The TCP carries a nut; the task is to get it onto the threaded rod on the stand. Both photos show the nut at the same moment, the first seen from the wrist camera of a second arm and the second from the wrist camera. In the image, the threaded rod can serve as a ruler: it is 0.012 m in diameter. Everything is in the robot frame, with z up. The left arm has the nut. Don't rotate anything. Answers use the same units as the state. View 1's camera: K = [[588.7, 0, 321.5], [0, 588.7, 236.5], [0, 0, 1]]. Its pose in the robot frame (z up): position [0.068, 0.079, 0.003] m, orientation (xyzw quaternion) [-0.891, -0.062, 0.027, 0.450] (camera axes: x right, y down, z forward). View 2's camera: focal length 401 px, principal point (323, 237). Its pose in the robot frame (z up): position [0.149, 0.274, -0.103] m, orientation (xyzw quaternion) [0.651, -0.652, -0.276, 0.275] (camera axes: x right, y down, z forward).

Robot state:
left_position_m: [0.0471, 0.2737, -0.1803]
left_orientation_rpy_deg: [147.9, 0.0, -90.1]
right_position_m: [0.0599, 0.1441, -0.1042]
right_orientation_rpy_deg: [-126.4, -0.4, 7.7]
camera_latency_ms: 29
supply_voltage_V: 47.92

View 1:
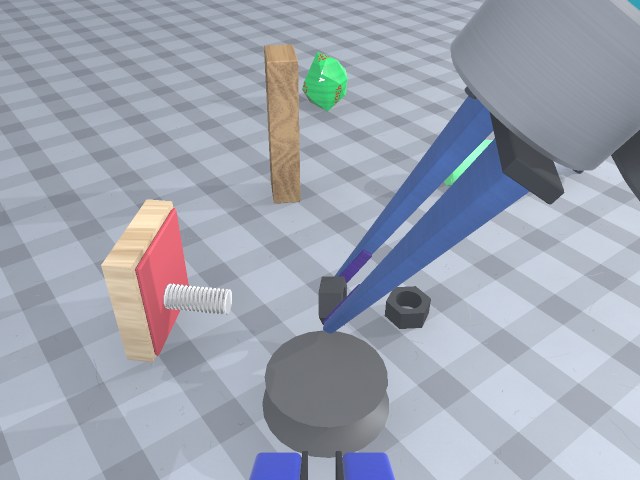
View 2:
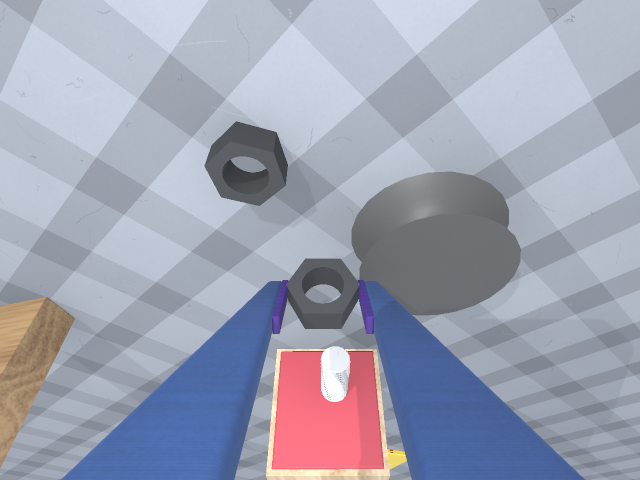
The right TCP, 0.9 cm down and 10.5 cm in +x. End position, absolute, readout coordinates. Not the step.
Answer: [0.1649, 0.1441, -0.1132]
